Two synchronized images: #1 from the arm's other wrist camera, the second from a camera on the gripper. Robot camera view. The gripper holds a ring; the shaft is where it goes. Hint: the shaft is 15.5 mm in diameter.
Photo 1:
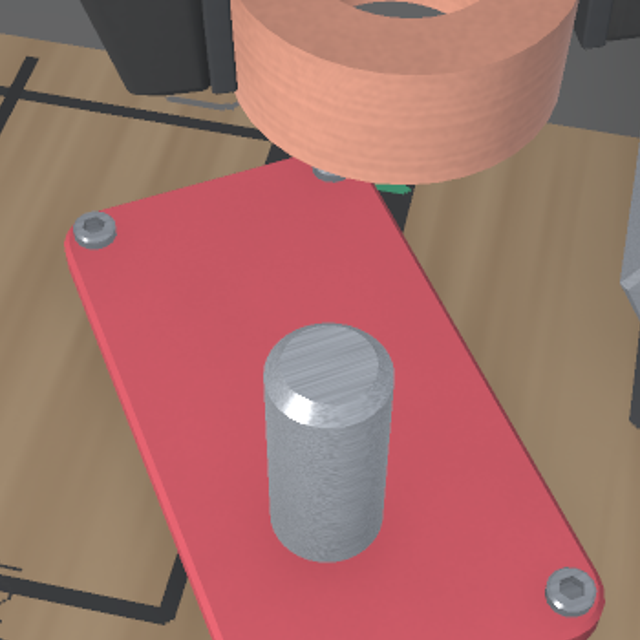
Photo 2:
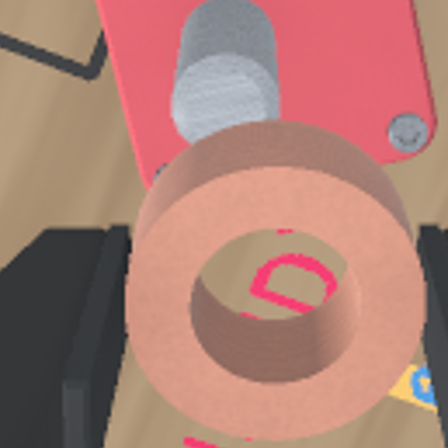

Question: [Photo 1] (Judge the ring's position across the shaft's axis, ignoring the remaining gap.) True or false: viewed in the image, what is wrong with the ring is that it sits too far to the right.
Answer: True
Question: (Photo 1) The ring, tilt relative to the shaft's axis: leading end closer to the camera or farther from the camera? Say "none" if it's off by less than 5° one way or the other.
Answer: none
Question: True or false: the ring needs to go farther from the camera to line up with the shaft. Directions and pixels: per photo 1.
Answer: False
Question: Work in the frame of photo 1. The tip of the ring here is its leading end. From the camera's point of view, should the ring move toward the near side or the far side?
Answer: Toward the near side.
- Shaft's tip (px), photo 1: (329, 363)
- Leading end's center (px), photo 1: (395, 64)
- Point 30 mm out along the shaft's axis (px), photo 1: (332, 181)
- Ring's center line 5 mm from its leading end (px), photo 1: (398, 20)
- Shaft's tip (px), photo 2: (225, 110)
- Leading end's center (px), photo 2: (272, 248)
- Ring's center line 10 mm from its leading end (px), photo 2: (275, 294)
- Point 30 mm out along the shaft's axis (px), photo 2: (222, 196)
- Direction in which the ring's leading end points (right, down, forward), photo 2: [-0.03, -0.24, 0.97]
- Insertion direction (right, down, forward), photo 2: [-0.02, -0.22, 0.98]
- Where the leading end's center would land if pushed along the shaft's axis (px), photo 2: (265, 110)
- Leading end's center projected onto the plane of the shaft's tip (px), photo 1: (376, 358)
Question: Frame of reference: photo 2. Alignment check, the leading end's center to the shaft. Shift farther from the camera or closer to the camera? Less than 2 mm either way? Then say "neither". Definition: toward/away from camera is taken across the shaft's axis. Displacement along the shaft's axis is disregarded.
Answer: neither
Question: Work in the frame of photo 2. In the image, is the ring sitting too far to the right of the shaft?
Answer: Yes
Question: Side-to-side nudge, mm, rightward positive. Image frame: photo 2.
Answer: -6 mm
